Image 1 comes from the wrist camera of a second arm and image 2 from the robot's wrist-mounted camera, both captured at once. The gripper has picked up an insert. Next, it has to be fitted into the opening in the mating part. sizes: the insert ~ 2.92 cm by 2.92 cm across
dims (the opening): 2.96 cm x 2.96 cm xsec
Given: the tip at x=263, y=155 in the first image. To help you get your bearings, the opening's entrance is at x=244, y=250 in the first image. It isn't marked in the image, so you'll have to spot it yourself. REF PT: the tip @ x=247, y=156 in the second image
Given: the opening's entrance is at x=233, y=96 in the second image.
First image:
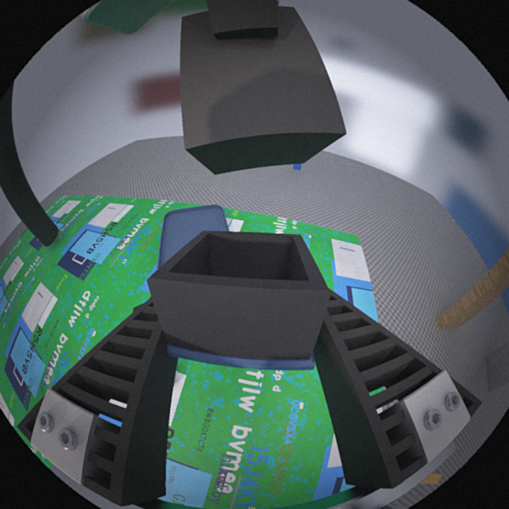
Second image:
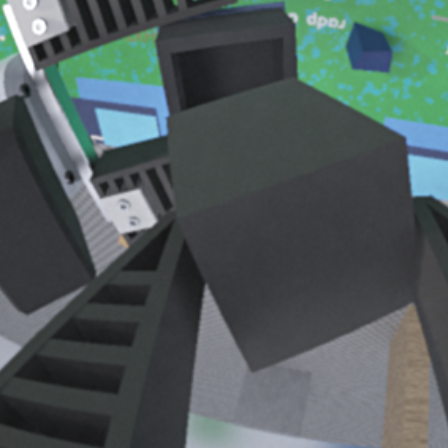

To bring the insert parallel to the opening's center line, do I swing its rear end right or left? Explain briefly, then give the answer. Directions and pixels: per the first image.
Tip at x=263, y=155
30 mm back along its center line: x=246, y=66
If it were straight, that would be at x=265, y=58
The difference has a component of 18.7 px left
At about 3.7 px/mm, that's 18.7 / 3.7 = 5.1 mm
Its rear end leans asin(5.1 / 30) = 10° that way, so its tip points right
So: right
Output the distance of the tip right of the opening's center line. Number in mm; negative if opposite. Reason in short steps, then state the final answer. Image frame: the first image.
Tip at x=263, y=155, opening at x=244, y=250
Gap along the axis ≈ 24.5 mm
Pushed straight in, it lands at x=260, y=250
Its miss has a component of 16.7 px right
Scale that way ≈ 3.72 px/mm
Offset = 16.7 / 3.72 = 4.5 mm
So: 4.5
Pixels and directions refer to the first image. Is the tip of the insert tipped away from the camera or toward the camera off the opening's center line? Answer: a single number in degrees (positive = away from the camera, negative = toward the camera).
-7
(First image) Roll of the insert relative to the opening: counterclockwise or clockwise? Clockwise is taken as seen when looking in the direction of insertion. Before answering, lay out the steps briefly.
Across its tip, its midline runs from x=204, y=165 to x=319, y=152
Matched to the opening, that would run from x=206, y=167 to x=321, y=150
So it's rolled about 7° counterclockwise
So: counterclockwise
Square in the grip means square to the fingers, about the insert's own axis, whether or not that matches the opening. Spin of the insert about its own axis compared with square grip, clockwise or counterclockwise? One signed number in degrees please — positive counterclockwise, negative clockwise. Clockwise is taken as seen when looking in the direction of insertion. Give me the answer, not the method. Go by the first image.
10
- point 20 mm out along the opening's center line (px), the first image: x=244, y=173
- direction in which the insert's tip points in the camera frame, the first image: [0.15, 0.95, 0.26]
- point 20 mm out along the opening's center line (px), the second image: x=240, y=130
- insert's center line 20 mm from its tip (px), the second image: x=271, y=193
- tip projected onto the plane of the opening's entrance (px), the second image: x=237, y=110
